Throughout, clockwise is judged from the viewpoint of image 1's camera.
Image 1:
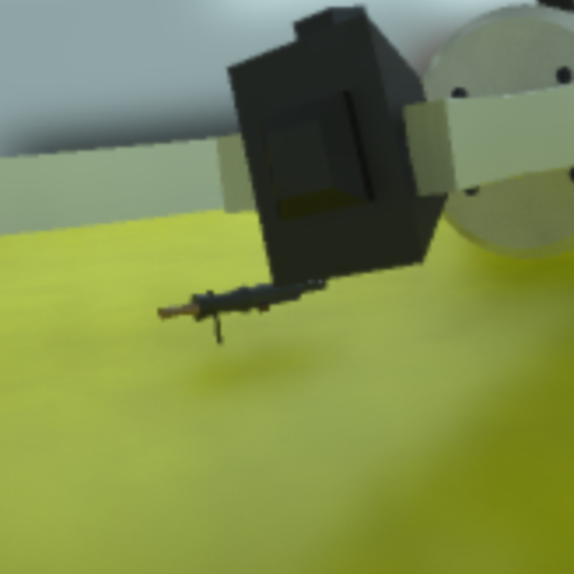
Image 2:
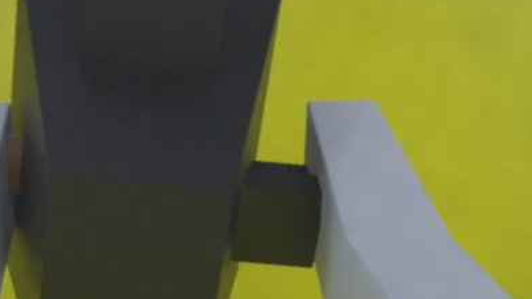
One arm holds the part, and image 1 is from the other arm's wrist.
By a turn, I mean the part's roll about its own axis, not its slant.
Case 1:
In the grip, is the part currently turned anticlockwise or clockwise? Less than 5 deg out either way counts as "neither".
Anticlockwise
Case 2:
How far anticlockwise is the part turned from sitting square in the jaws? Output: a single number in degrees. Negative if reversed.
+6
